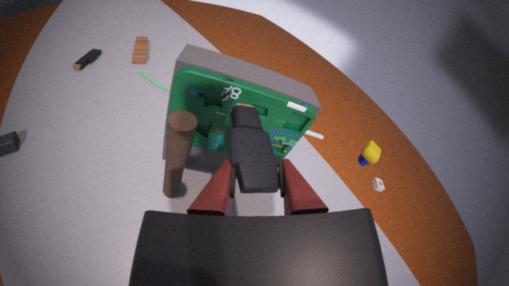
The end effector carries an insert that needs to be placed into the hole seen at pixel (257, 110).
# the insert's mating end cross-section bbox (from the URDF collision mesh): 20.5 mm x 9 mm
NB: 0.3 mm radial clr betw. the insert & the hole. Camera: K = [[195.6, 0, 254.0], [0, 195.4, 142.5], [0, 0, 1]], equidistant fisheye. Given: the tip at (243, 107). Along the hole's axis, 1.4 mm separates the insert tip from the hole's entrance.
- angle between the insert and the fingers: 11 deg
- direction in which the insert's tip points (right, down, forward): [-0.18, -0.76, 0.62]
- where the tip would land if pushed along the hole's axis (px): (243, 107)
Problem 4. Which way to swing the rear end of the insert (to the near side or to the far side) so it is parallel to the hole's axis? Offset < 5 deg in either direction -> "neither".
neither
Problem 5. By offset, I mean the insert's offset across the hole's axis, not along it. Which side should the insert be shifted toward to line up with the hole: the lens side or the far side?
the far side
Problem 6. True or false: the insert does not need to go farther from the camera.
False
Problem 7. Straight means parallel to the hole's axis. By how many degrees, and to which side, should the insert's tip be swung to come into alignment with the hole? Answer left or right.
6 degrees, right
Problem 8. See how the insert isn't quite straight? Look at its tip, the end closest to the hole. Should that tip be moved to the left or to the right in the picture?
Right
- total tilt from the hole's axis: 7 deg
